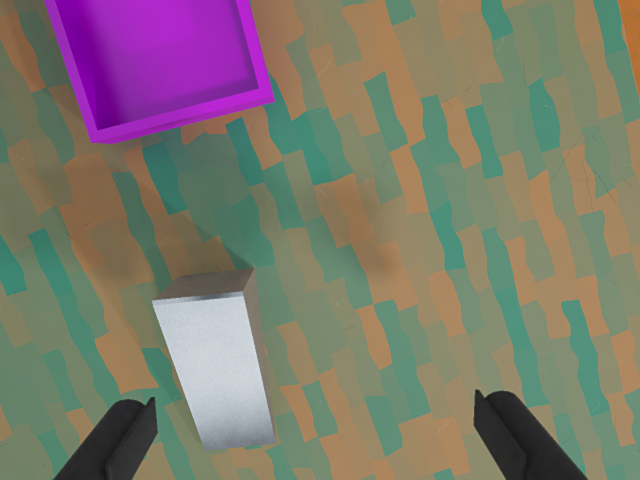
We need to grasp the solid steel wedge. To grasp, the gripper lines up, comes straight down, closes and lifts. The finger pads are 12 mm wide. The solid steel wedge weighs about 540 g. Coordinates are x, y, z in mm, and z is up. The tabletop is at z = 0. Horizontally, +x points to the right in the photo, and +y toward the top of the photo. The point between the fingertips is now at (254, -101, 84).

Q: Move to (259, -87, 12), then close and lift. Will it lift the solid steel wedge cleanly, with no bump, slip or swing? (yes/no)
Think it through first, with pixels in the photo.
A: Open fingertips: (218, 301) and (434, 296)
Their height above the table: 12 mm
Way in: a finger hits the solid steel wedge at (203, 306).
Answer: no

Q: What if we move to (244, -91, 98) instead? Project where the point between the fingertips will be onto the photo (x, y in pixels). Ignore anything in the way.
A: (280, 404)
